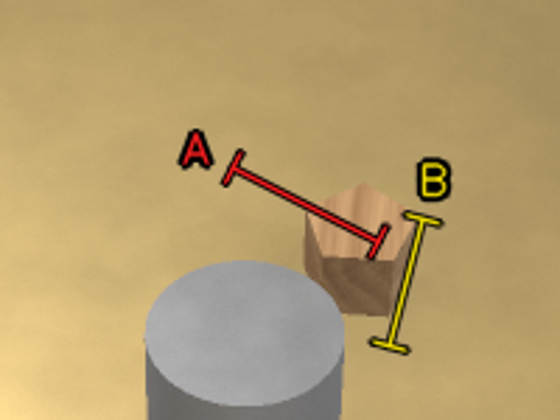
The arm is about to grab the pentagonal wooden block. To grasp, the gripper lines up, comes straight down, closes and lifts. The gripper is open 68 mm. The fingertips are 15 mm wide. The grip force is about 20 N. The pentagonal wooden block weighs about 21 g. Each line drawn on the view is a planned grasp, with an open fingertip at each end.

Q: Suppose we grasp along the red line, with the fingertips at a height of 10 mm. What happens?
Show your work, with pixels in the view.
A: Open fingertips: (233, 168) and (378, 241)
Way in: a finger hits the pentagonal wooden block at (369, 216).
Answer: A finger hits the pentagonal wooden block on the way in.
